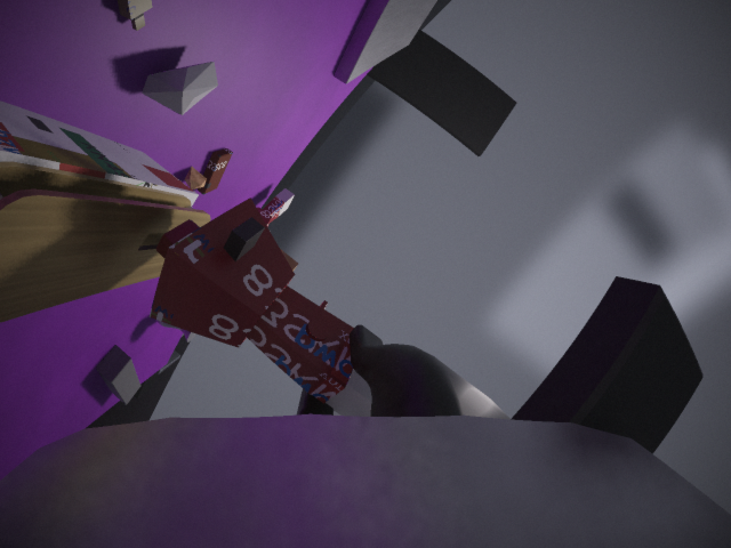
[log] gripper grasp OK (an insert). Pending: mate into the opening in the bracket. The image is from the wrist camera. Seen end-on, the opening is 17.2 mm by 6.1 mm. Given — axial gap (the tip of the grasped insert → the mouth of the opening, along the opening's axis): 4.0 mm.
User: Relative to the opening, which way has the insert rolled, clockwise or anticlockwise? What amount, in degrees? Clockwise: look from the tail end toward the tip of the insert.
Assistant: anticlockwise, 28 degrees
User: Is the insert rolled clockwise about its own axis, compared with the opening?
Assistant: no
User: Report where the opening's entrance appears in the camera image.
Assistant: (156, 241)
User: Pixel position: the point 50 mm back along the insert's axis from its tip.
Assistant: (297, 334)
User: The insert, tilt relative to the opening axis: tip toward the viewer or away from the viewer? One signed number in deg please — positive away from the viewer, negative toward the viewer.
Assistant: -1
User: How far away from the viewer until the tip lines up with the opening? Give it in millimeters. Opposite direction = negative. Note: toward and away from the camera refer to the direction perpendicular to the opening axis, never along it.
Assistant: 1
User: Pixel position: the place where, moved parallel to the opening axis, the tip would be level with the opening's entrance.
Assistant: (166, 225)
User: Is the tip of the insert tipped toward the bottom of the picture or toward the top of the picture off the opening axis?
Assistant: up
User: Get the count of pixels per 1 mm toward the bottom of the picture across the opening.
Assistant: 3.1
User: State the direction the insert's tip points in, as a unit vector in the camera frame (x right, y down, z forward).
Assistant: [-0.77, -0.62, -0.13]
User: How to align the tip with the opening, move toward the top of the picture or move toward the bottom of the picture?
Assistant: down
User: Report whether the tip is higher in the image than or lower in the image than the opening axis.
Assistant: higher
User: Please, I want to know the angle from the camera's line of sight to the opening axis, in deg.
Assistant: 65 degrees
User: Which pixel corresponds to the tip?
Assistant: (174, 232)
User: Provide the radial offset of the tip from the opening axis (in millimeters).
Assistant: 6 mm
